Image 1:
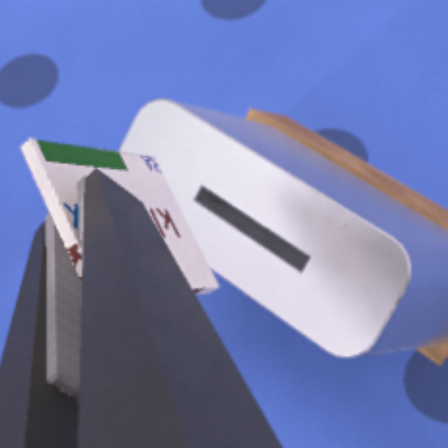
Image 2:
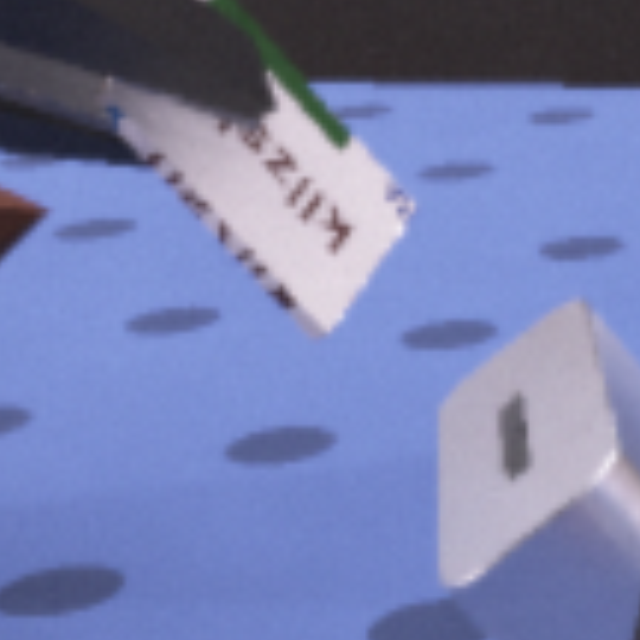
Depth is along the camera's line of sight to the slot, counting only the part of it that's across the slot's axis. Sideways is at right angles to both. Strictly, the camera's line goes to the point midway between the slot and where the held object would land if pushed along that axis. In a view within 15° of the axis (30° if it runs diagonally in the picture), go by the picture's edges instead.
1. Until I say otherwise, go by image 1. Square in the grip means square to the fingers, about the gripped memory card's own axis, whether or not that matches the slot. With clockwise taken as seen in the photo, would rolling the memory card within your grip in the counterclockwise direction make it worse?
No
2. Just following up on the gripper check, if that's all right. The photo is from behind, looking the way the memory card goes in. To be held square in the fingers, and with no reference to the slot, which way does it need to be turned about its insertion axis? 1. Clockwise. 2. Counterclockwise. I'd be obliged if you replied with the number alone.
2
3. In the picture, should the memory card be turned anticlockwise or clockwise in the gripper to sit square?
anticlockwise
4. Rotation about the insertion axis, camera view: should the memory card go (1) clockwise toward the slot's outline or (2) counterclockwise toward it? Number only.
2
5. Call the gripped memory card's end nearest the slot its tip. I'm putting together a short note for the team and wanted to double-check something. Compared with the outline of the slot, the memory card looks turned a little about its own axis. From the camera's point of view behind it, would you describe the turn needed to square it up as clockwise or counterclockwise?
Counterclockwise
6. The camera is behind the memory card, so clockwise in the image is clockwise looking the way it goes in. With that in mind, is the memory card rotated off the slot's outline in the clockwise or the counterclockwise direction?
It's rotated off in the clockwise direction.
